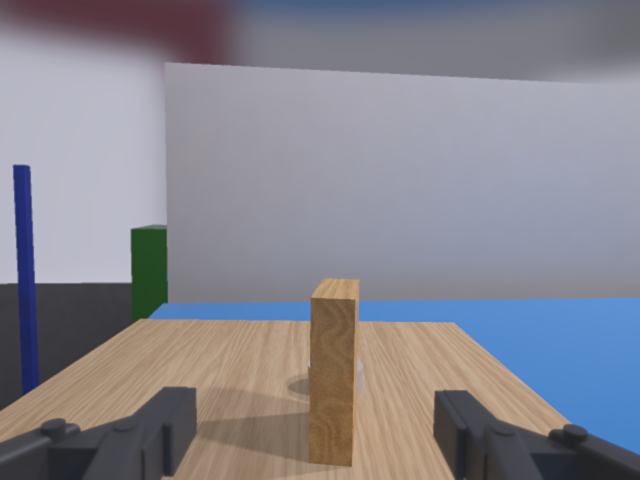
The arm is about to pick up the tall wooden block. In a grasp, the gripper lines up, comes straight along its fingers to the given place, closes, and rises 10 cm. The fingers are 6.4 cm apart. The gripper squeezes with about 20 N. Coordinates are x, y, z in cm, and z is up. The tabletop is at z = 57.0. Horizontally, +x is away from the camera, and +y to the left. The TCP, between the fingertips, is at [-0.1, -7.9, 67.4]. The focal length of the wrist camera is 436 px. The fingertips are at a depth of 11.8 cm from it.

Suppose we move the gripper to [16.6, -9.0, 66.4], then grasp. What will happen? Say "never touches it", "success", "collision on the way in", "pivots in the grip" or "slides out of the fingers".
success
